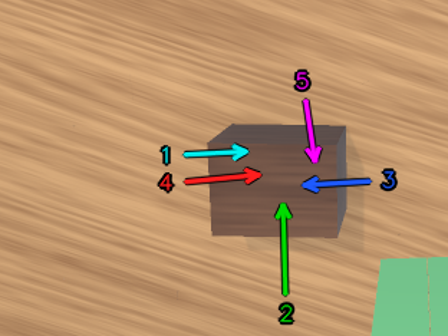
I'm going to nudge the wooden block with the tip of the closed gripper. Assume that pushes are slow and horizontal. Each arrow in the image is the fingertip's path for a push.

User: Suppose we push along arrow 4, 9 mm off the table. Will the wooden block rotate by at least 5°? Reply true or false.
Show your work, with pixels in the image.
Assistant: The push goes from (186, 181) to (258, 174).
In the image, it goes mostly right.
The center of mass is at (282, 178). Projected to the push's height, it's at (286, 172).
The push's line passes through the center of mass.
Pushing right, through the center of mass, slides it with almost no turn.
Answer: false
